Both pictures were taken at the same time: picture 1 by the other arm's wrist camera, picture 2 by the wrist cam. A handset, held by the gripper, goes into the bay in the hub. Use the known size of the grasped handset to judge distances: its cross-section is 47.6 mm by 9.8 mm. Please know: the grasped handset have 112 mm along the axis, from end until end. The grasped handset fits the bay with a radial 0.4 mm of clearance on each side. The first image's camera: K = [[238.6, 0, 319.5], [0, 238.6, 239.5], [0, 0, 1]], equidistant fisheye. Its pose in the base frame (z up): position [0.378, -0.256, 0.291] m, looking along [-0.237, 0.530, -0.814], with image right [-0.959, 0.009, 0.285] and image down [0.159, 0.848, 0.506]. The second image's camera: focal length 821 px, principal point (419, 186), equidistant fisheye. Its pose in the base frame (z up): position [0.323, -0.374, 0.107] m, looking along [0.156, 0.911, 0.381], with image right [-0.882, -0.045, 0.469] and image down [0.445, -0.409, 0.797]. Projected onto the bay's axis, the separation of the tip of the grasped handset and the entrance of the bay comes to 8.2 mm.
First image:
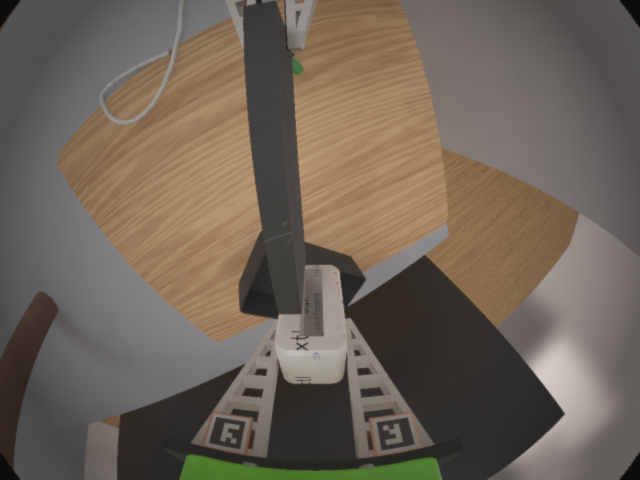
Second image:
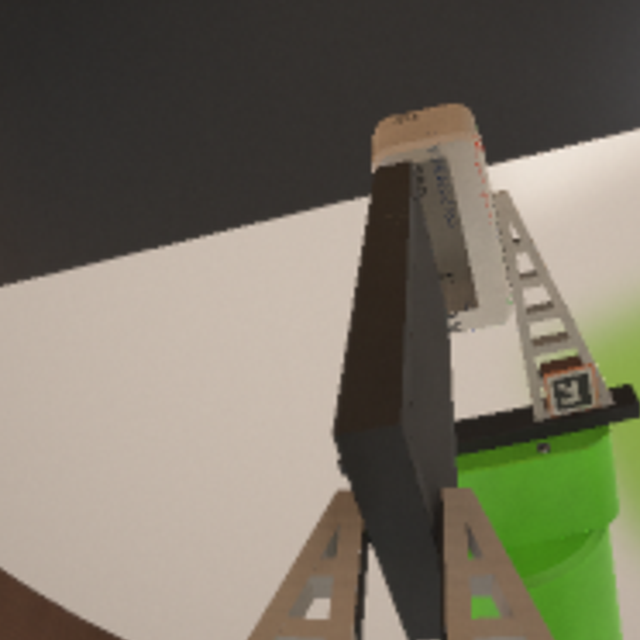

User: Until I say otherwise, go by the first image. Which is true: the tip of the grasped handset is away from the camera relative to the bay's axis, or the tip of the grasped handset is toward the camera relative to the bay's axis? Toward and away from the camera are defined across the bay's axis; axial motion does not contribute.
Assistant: away

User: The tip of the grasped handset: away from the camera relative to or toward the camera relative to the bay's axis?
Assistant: away

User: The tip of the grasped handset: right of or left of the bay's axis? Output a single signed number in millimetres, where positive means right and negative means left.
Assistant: -8.1

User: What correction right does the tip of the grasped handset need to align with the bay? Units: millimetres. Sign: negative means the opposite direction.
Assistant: 8.1

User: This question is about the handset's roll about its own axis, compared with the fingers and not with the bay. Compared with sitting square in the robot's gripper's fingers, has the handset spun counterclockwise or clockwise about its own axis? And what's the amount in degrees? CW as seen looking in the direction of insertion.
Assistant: counterclockwise, 11°

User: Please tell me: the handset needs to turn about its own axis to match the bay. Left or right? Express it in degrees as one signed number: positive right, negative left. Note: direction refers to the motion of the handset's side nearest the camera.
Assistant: 0

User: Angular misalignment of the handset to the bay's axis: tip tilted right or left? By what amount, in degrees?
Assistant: right, 1°

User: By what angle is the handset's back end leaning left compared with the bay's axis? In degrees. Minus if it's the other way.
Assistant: 1

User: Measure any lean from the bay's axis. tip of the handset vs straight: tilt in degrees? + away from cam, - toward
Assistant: -2°

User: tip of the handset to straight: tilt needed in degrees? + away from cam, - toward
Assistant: +2°
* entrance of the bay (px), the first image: (312, 297)
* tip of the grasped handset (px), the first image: (294, 280)
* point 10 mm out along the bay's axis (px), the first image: (311, 282)
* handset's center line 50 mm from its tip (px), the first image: (282, 179)
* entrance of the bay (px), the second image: (445, 239)
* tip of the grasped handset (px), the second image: (413, 245)
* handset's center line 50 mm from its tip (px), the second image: (410, 341)
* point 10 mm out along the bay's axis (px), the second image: (447, 255)
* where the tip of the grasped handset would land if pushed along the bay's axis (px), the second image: (412, 232)
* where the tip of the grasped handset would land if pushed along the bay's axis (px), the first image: (295, 292)

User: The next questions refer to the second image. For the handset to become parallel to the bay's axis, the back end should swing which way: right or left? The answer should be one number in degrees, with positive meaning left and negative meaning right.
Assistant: -2

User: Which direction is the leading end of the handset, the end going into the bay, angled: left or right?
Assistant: right

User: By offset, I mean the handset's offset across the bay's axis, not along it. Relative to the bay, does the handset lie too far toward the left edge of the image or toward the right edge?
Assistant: It lies too far toward the left edge.

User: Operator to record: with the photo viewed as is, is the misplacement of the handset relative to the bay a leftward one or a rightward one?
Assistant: Leftward
